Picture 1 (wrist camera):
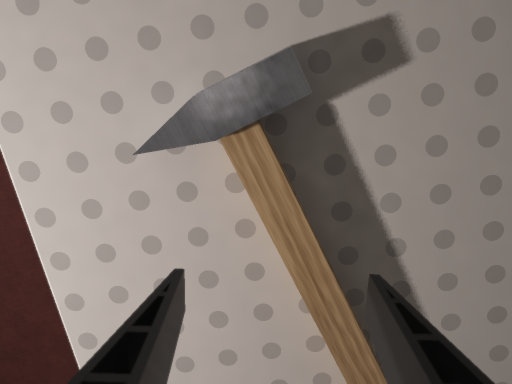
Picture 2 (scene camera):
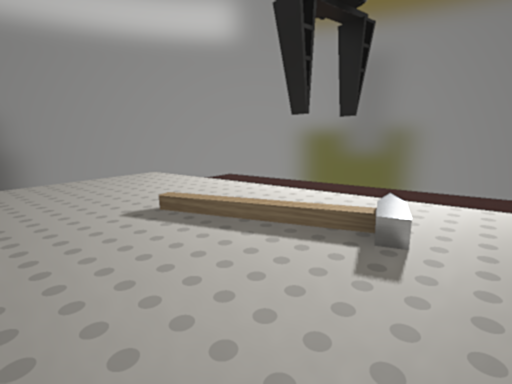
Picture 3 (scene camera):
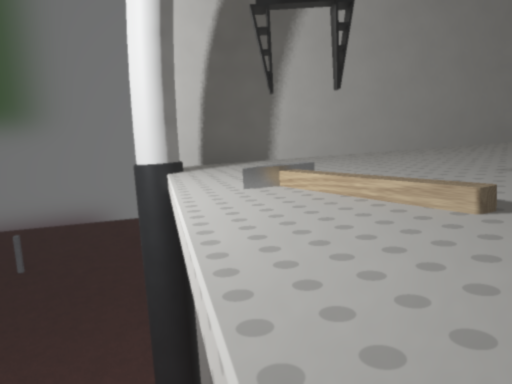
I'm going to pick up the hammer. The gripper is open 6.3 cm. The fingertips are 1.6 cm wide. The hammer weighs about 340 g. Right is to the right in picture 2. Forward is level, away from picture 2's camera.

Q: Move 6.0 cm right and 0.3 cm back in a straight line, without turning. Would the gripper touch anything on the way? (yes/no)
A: no
